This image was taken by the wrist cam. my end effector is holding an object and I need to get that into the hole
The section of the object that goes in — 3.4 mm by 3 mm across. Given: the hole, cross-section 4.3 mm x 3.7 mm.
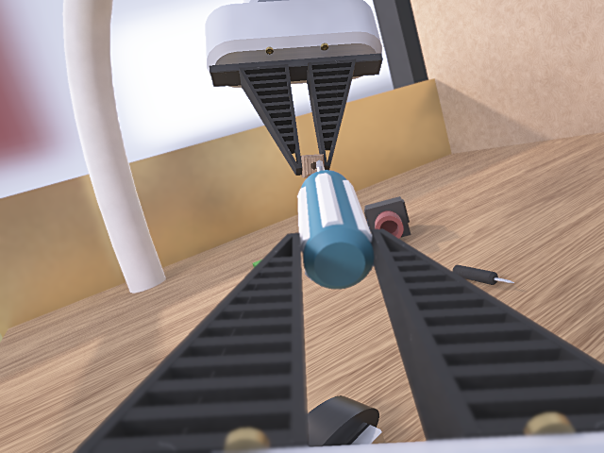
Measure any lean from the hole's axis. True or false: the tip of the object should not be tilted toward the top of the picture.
True
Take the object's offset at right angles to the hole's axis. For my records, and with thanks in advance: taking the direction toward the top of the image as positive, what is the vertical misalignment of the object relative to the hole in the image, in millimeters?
+1.2 mm
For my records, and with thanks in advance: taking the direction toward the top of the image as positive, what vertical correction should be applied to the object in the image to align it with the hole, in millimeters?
-1.2 mm
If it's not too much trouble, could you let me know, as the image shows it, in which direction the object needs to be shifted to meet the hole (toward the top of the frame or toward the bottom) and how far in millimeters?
Toward the bottom of the frame, 1.2 mm
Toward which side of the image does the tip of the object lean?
Right
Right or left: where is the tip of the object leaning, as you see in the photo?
right
